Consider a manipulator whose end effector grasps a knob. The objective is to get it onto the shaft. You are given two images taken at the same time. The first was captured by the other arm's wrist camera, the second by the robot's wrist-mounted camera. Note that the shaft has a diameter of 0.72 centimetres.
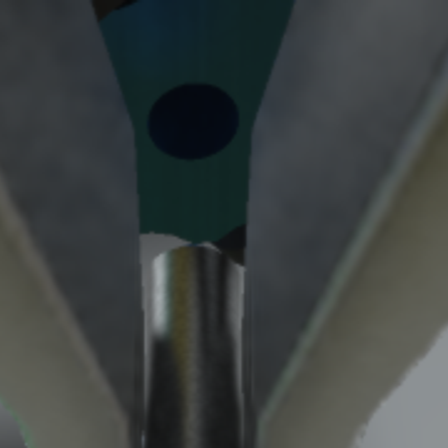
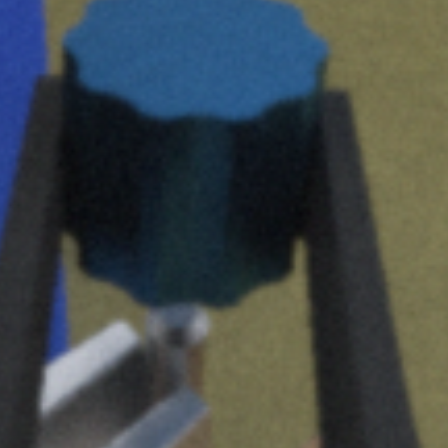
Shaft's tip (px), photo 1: (193, 263)
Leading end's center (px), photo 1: (193, 122)
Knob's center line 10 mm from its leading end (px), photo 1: (182, 40)
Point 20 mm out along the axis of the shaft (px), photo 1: (193, 72)
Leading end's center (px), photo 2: (185, 225)
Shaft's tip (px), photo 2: (178, 313)
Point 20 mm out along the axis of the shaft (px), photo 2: (187, 189)
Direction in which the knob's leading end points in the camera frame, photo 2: [-0.06, 0.85, 0.52]
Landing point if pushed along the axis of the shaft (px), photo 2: (178, 313)
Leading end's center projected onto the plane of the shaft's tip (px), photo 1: (193, 263)
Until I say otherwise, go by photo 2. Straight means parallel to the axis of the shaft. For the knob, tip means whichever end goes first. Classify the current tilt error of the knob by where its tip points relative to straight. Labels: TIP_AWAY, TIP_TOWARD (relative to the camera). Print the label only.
TIP_TOWARD
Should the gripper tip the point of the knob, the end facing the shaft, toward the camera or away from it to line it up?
Away from it
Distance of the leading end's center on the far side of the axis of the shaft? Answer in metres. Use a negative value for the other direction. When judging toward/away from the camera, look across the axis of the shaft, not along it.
0.0000
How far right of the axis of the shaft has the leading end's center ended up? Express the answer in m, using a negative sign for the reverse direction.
0.0000
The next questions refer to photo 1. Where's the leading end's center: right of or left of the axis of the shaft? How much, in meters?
0.0000 m
